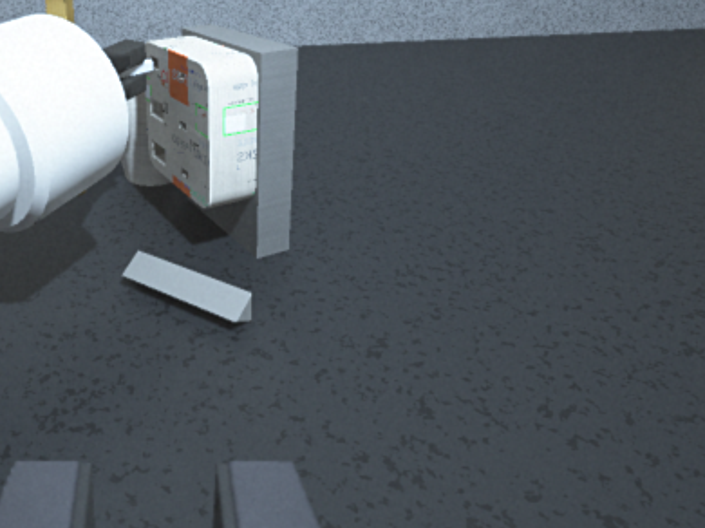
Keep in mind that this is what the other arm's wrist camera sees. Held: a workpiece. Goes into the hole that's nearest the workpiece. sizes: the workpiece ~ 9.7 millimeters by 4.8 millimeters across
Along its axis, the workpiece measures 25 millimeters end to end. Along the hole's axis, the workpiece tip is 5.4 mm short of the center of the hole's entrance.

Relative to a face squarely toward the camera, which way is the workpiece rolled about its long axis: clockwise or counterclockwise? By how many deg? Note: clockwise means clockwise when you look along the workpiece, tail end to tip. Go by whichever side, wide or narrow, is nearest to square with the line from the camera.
Hard to tell from this view: probably between 31.0° clockwise and 14.0° counterclockwise. I'd look again from closer, or from another side.

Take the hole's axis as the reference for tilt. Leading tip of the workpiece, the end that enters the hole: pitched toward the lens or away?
Away

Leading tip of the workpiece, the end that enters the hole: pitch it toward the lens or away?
Toward the lens

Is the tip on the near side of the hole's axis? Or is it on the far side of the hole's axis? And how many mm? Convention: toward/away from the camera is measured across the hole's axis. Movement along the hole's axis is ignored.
Unclear from this view: probably between 11 mm to the near side and 1 mm to the far side. I'd look again from closer, or from another side.

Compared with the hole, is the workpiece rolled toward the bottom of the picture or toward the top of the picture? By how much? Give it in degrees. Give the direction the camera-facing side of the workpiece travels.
Unclear from this view: somewhere between 29.0° up and 17.0° down. I'd look again from closer, or from another side.
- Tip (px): (146, 63)
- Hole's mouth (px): (154, 63)
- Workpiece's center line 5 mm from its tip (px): (139, 65)
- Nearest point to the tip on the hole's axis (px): (145, 64)
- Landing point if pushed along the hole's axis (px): (155, 62)
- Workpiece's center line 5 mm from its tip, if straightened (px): (137, 64)
